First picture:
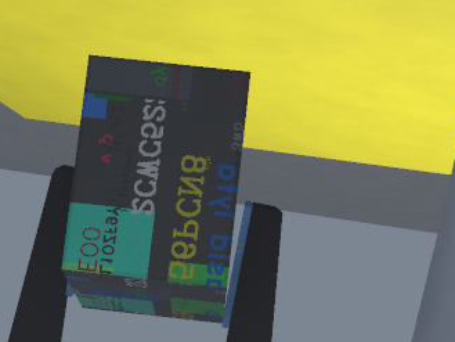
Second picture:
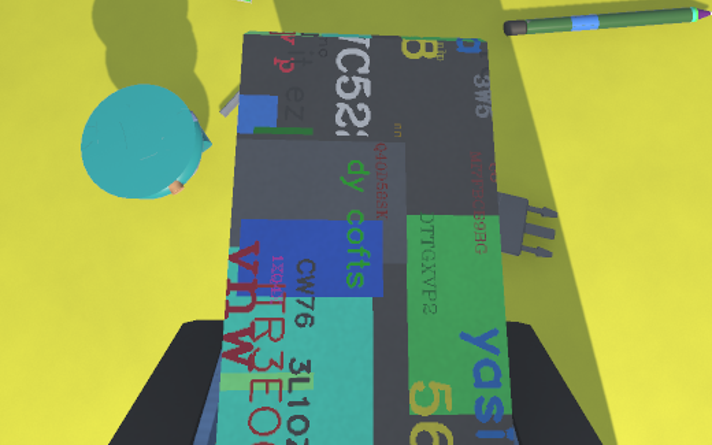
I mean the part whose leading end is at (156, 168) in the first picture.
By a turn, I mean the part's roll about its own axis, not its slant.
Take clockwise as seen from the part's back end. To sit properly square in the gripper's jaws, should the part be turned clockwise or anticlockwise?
Anticlockwise
